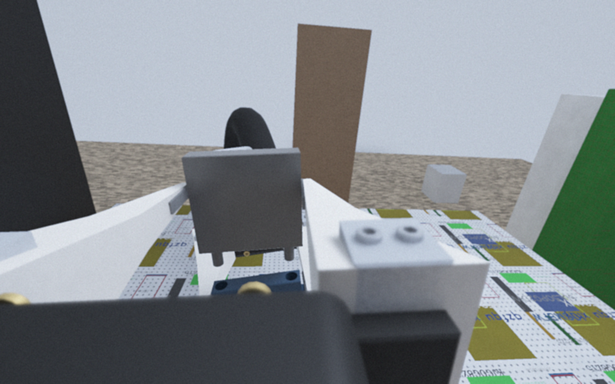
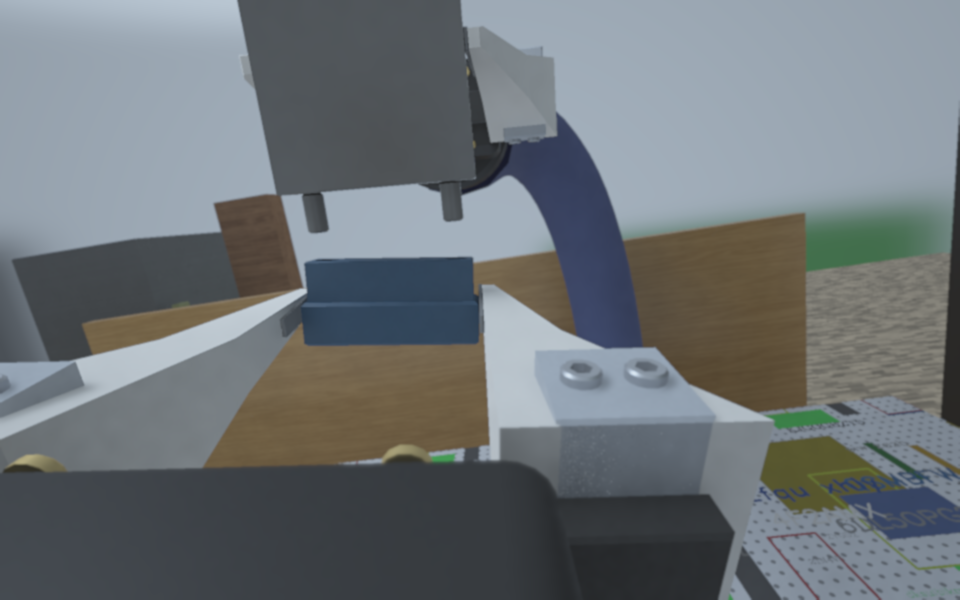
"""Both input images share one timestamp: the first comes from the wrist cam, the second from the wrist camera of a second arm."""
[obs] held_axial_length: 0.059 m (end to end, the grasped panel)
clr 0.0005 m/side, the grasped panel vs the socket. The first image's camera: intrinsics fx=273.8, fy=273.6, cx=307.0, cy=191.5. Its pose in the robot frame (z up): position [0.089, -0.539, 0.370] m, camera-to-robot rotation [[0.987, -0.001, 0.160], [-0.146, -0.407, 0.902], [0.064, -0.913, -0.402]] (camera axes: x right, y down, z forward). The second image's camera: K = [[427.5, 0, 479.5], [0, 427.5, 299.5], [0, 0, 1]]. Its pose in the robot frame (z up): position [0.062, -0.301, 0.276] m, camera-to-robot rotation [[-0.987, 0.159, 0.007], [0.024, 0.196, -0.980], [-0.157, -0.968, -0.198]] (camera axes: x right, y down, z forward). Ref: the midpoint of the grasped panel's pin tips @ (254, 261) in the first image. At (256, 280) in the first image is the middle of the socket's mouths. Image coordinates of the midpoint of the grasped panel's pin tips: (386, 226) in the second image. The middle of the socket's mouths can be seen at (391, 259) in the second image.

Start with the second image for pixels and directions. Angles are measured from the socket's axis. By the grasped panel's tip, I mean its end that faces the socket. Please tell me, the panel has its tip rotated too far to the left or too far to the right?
Too far to the right.
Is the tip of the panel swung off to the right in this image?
Yes.
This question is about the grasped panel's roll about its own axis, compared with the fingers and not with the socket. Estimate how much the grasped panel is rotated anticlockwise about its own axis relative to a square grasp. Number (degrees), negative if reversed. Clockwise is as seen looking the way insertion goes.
4
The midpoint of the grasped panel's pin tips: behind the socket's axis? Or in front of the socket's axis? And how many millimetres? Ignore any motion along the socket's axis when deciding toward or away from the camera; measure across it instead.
In front, 4.1 mm
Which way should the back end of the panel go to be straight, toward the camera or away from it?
Away from the camera, by 3°.
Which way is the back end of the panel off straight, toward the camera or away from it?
Toward the camera, by 3°.
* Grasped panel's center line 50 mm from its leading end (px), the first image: (245, 170)
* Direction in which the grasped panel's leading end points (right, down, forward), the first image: [0.02, 0.93, 0.35]
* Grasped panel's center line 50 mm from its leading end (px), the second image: (356, 18)
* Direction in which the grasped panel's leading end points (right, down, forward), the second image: [0.09, 0.96, 0.26]
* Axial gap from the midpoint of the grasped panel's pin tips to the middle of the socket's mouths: 9.2 mm
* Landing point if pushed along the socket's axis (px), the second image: (388, 260)
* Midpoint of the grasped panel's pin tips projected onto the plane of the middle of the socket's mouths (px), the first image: (257, 275)
